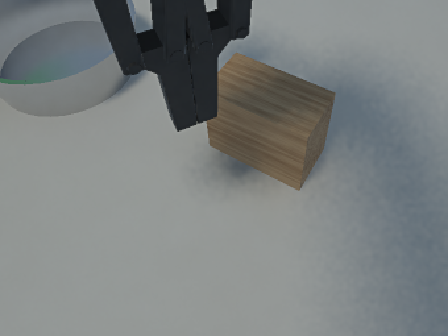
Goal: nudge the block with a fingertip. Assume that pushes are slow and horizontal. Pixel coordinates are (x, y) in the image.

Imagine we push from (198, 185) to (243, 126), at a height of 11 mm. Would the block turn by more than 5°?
Yes.

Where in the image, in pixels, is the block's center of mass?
(267, 121)

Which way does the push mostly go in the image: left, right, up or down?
up
